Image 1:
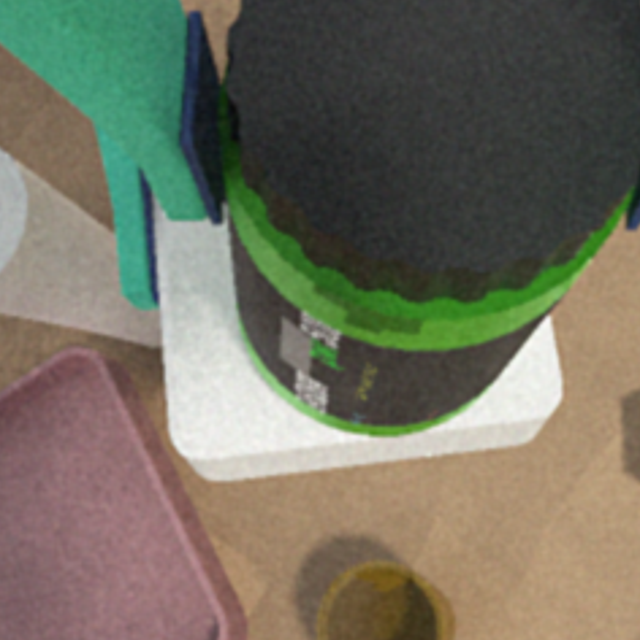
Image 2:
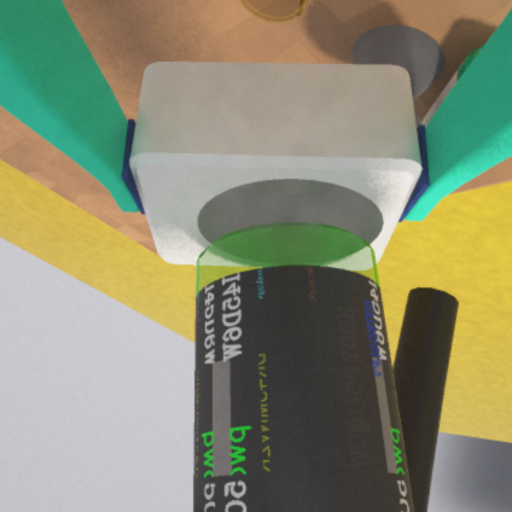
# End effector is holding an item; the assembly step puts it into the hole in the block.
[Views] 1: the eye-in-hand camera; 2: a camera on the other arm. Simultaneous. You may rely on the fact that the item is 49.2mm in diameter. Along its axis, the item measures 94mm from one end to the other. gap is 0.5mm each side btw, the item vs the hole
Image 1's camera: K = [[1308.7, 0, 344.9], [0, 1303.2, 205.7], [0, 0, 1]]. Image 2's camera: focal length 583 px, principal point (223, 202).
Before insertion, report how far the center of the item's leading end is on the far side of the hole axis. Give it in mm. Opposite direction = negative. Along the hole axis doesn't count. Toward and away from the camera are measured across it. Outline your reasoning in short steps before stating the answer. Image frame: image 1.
Image 1: leading end at (378, 297), hole at (378, 268)
Image 2: leading end at (284, 258), hole at (288, 227)
Let g be the gap along the axis, d the offset away from image 1's camera, and s the offset to the right in image 1
s ≈ 0.3 mm
In image 1 it looks -5.0 mm out along the axis: 0.29 g + 0.96 d = -5.0
In image 2 it looks 8.7 mm out along the axis: 0.89 g - 0.45 d + 0.1 s = 8.7
Solving: g = 6.2 mm, d = -7.1 mm
So: -7.1
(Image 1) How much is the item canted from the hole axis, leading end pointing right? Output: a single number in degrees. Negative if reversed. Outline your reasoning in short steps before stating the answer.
Leading end at (378, 297)
50 mm back along its center line: (407, 201)
If it were straight, that would be at (382, 199)
The difference has a component of 24.5 px right
At about 7.31 px/mm, that's 24.5 / 7.31 = 3.4 mm
Its rear end leans asin(3.4 / 50) = 4° that way, so its leading end points left
So: -4
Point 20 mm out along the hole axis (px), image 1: (379, 233)
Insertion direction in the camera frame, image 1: [0.01, 0.34, 0.94]
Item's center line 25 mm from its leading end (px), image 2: (290, 348)
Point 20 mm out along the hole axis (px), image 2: (288, 296)
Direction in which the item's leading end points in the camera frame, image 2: [-0.01, -0.87, 0.49]
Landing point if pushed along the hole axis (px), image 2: (284, 238)
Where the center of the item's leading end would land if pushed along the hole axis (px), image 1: (378, 307)
